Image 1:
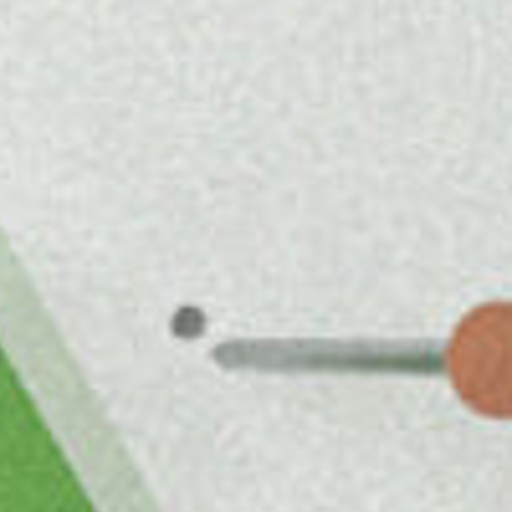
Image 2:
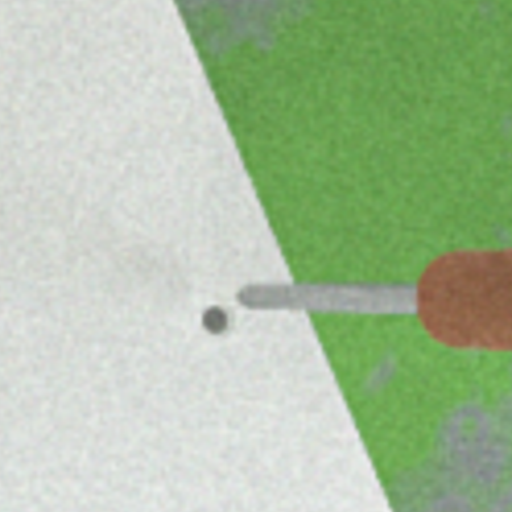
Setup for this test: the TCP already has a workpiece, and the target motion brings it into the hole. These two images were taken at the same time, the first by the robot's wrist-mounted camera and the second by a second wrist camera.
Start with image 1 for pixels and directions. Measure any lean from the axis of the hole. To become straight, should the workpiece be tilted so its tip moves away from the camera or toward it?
It should be tilted so its tip moves away from the camera.
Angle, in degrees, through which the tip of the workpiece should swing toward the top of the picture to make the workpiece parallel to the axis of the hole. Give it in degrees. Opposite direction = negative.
6
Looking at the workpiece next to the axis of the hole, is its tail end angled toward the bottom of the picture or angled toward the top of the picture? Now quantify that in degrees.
Up, 6 deg
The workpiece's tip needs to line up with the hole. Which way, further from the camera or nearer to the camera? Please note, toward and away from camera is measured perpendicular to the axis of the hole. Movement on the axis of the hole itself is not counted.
Nearer
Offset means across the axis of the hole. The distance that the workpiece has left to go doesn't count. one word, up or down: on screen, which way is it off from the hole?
down
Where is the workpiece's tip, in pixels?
[209, 354]
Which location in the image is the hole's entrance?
[191, 324]
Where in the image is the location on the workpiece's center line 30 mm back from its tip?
[414, 358]
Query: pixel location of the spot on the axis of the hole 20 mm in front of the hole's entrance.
[284, 346]
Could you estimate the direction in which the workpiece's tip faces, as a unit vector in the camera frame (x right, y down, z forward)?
[-0.28, 0.00, 0.96]
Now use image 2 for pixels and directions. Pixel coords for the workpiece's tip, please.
[235, 295]
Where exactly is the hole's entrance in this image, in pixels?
[218, 320]
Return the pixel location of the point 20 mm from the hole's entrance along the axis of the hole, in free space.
[337, 307]
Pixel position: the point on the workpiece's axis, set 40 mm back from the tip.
[462, 299]
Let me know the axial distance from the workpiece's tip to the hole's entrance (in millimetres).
3 mm
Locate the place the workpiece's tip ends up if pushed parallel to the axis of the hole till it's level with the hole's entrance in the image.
[216, 298]
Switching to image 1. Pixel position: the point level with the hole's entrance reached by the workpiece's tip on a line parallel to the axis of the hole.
[194, 350]
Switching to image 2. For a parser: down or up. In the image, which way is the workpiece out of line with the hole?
up
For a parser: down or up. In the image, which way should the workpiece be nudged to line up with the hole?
down
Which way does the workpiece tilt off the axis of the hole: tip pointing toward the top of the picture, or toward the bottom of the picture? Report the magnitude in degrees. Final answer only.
Up, 3 deg
